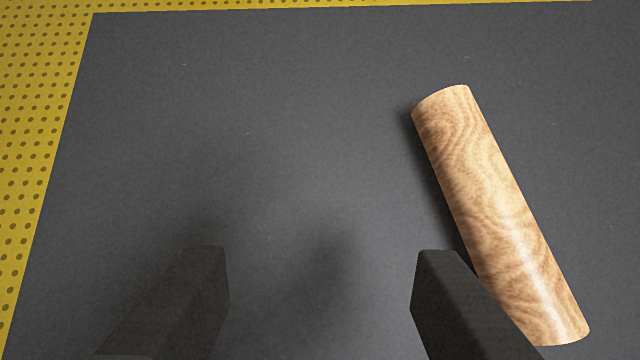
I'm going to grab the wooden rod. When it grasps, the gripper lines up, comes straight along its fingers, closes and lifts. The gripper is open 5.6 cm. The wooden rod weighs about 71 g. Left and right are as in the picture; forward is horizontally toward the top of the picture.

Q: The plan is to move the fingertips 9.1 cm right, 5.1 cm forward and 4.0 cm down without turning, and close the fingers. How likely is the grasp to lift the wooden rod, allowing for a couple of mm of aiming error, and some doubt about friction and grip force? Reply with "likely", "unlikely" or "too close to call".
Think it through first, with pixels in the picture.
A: Open fingertips: (444, 162) and (555, 164)
Their height above the table: 3.4 cm
Way in: clear.
The fingers overlap it by 0.8 cm from their tips.
They meet a corner or a slope.
That's too steep for friction to hold.
Answer: unlikely

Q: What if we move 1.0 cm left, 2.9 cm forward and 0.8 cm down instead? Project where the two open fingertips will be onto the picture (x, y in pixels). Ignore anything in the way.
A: (214, 190) and (368, 192)
